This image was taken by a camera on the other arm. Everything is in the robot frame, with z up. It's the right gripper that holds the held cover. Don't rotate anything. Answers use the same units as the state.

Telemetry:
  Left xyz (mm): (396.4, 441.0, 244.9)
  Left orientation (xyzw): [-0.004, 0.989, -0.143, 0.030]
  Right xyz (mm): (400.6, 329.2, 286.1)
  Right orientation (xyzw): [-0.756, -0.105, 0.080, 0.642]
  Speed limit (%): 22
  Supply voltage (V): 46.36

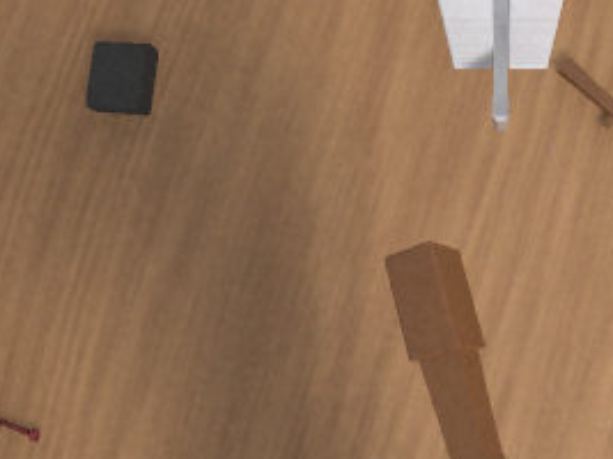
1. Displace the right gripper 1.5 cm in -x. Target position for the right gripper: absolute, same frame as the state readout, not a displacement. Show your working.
Now at (400.6, 329.2, 286.1)
Move by (-15.0, 0.0, 0.0)
x: 400.6 - 15.0 = 385.6
y: 329.2 + 0.0 = 329.2
z: 286.1 + 0.0 = 286.1
So: (385.6, 329.2, 286.1)
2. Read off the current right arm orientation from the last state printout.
[-0.756, -0.105, 0.080, 0.642]
